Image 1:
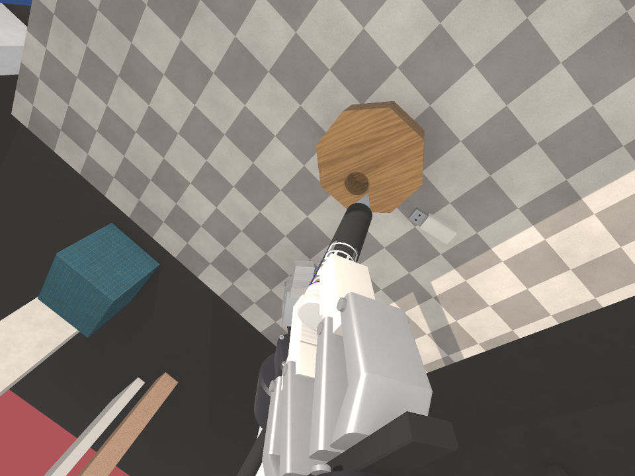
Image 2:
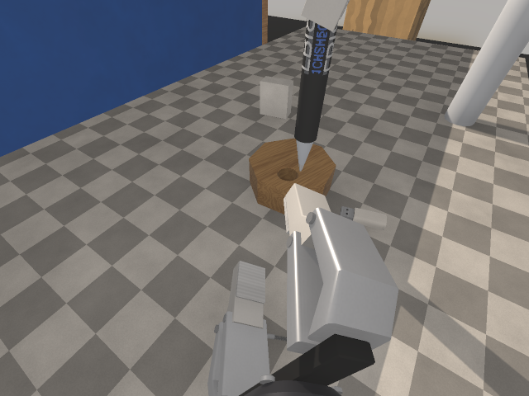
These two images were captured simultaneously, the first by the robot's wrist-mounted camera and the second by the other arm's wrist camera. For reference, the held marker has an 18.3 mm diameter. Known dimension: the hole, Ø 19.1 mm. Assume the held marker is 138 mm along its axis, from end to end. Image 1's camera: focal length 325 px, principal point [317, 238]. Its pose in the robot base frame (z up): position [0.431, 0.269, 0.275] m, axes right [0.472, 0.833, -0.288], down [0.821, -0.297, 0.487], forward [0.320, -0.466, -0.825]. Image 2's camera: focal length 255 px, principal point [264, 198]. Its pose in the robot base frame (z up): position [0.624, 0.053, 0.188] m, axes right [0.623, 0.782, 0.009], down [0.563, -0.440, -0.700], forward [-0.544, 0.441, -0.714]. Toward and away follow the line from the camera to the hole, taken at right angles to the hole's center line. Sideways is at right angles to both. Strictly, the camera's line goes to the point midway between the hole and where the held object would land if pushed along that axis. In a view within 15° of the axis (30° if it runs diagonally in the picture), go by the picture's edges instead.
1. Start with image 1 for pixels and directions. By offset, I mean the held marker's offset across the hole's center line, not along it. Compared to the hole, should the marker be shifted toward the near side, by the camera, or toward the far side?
Toward the near side, 1.5 mm.
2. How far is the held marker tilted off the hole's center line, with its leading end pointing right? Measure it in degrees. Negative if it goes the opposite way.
-0.2
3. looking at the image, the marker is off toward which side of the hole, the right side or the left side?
the right side
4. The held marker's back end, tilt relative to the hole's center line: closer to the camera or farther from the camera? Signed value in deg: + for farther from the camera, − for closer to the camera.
0.2
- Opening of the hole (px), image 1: [356, 184]
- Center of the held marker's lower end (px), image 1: [367, 195]
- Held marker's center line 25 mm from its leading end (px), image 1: [361, 208]
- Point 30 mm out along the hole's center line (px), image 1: [348, 199]
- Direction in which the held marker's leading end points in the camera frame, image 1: [0.29, -0.49, 0.82]
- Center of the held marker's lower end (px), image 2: [300, 170]
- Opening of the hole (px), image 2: [287, 173]
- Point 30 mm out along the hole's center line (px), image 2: [290, 146]
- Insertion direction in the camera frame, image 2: [-0.01, 0.70, 0.71]
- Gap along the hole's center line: 6.5 mm
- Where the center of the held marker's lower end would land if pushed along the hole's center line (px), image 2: [299, 176]
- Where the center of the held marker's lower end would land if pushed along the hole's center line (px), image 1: [368, 192]
